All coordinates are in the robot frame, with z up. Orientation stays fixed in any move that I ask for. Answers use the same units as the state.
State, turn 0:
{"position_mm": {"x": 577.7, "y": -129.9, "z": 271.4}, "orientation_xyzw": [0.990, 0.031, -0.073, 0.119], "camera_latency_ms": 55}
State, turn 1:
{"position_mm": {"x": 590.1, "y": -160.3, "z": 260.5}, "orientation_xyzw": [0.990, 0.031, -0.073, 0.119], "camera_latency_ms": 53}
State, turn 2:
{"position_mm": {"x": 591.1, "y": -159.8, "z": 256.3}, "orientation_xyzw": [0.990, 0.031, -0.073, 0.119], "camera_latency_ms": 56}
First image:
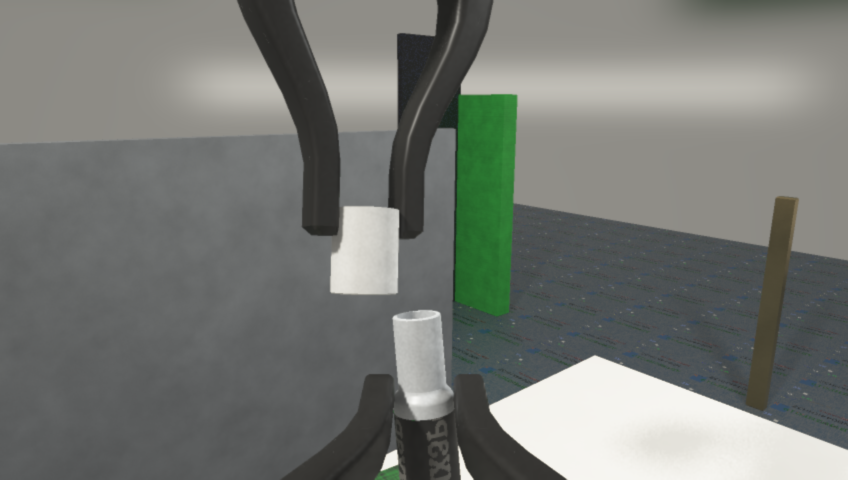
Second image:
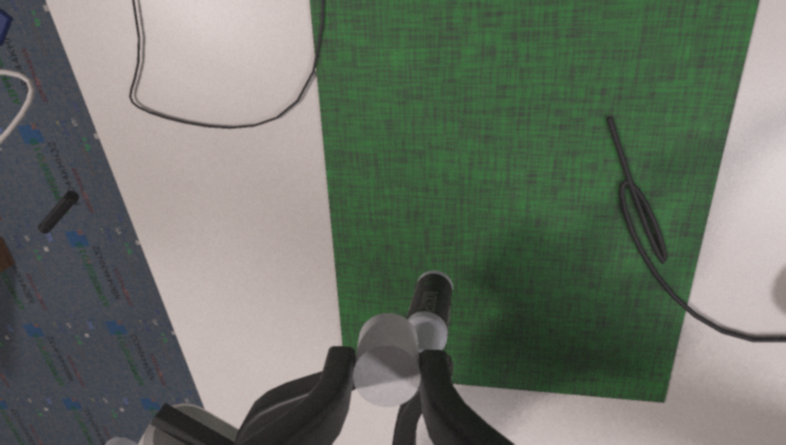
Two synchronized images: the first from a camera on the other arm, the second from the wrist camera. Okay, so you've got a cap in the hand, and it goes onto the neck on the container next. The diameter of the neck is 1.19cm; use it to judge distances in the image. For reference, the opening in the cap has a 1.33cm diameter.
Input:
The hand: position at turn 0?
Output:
{"x": 577.7, "y": -129.9, "z": 271.4}
